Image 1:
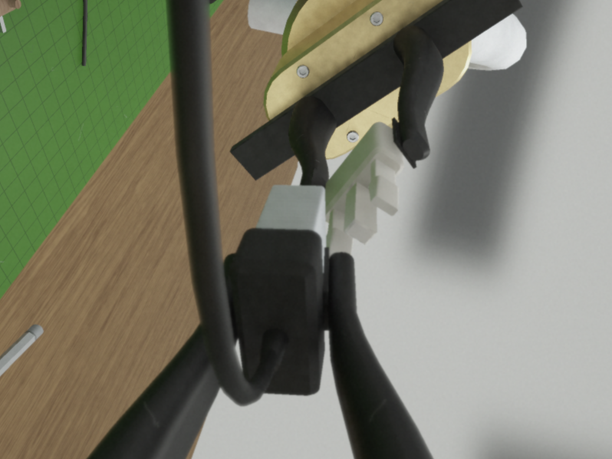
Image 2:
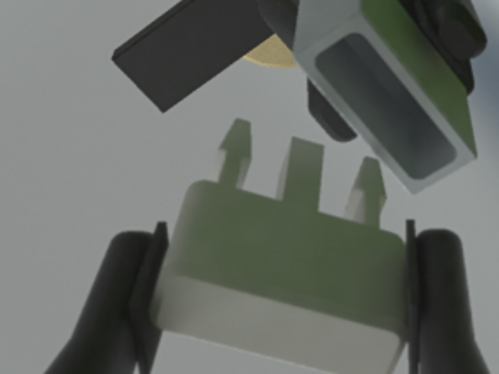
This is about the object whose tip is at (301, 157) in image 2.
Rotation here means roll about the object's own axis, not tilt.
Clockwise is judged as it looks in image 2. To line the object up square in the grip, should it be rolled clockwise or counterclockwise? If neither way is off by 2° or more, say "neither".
counterclockwise

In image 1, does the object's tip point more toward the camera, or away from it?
toward

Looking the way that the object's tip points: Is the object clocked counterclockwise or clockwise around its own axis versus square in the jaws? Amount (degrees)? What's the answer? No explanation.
19° clockwise

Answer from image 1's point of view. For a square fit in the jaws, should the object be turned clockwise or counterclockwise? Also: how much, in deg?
19° clockwise

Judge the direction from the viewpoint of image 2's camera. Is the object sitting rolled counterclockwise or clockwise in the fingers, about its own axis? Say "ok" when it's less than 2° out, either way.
clockwise
